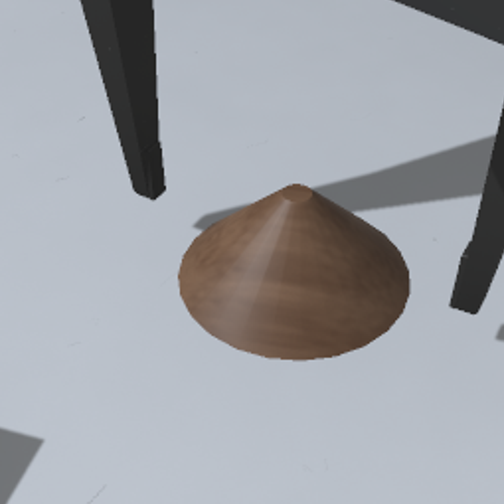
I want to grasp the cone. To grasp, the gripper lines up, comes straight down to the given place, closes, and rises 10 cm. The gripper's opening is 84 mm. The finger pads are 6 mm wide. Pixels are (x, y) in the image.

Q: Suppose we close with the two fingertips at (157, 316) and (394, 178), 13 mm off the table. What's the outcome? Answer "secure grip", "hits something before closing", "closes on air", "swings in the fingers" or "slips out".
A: slips out
